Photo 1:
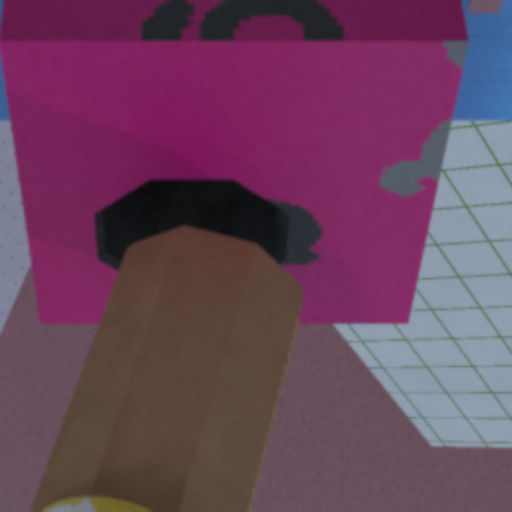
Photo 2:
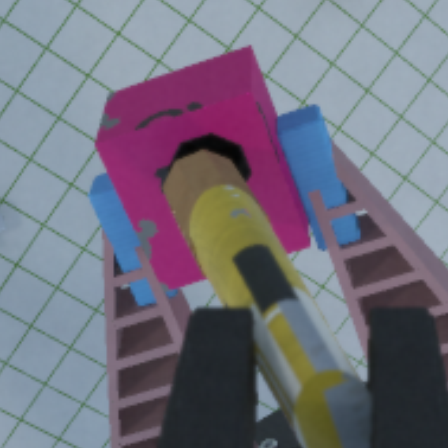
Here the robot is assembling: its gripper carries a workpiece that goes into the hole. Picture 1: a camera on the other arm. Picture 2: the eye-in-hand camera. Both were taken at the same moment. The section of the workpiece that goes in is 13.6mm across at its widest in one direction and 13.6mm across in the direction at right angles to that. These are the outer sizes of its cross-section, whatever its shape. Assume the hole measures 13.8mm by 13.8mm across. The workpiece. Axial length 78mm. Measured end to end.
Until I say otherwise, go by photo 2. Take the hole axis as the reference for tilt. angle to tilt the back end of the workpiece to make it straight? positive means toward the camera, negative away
-5°
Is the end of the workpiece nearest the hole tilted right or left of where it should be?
left
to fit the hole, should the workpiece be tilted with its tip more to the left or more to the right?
right
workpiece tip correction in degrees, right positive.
14
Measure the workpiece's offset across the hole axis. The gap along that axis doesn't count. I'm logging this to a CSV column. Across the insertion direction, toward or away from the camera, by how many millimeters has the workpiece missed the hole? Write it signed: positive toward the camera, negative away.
-1
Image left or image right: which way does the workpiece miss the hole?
Image left
